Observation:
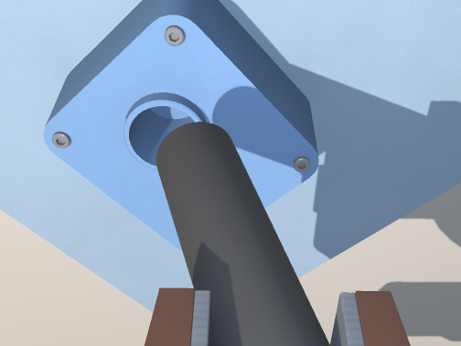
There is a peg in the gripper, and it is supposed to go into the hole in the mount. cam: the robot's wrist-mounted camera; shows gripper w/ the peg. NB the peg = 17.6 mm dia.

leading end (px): [195, 156]
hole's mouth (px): [165, 138]
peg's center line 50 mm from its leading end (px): [262, 327]
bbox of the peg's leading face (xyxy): [156, 121, 233, 189]
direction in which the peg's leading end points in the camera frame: [-0.27, -0.66, 0.70]
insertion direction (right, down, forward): [0.00, -0.68, 0.73]
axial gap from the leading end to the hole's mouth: 0.0245 m
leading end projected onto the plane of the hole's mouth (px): [200, 100]
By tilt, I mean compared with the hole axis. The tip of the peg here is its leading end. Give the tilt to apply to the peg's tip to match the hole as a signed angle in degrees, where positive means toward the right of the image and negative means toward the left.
+15°
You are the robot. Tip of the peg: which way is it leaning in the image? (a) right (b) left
b
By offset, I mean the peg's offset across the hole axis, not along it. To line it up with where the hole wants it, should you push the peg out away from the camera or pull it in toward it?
Push out
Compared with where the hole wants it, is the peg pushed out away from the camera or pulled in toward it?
Pulled in
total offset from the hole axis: 0.0147 m
